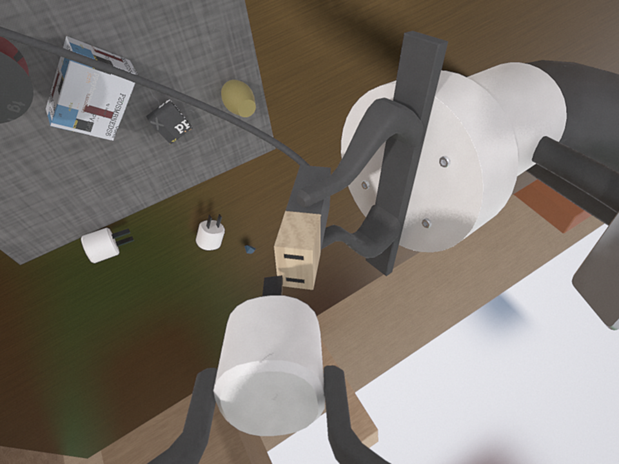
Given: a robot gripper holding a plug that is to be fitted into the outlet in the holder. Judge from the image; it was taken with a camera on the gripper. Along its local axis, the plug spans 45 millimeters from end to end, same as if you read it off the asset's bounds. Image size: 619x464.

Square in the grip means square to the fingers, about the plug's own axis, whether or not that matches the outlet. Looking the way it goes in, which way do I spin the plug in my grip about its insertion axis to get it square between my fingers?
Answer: Clockwise
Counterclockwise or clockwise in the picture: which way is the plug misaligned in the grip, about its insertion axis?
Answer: counterclockwise
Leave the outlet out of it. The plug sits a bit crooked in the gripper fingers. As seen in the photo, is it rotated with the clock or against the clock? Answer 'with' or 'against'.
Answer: against
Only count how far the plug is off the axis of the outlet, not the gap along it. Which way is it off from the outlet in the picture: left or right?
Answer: Left
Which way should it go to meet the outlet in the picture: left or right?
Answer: Right
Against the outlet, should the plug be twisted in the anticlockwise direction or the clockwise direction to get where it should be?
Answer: clockwise
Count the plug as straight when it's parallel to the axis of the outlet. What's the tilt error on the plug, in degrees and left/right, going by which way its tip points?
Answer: 8° left
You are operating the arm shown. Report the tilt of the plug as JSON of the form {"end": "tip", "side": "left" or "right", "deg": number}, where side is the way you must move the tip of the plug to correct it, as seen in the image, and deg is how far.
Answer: {"end": "tip", "side": "right", "deg": 8}
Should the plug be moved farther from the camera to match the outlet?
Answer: No
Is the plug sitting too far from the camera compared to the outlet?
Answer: Yes
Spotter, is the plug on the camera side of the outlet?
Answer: No
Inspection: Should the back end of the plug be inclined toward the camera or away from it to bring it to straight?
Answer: The back end should be inclined 14° away from the camera.
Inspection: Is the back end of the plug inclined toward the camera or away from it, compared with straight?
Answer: The back end is inclined 14° toward the camera.
